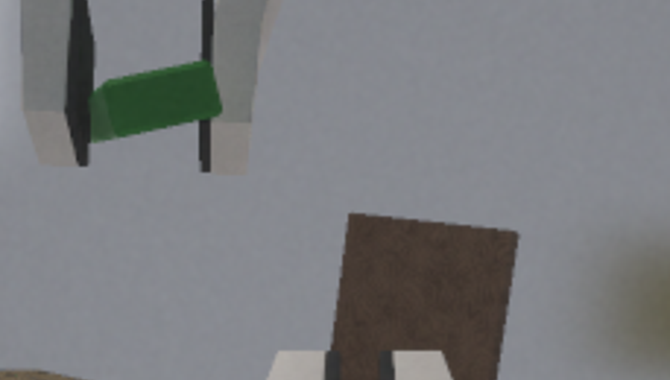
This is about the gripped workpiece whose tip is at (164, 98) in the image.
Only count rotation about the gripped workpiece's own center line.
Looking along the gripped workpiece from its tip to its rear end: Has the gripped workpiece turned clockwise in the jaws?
no
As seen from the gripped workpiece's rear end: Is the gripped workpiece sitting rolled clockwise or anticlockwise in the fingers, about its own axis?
clockwise
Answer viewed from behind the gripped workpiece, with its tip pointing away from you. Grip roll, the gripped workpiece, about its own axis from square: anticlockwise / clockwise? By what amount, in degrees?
16° clockwise
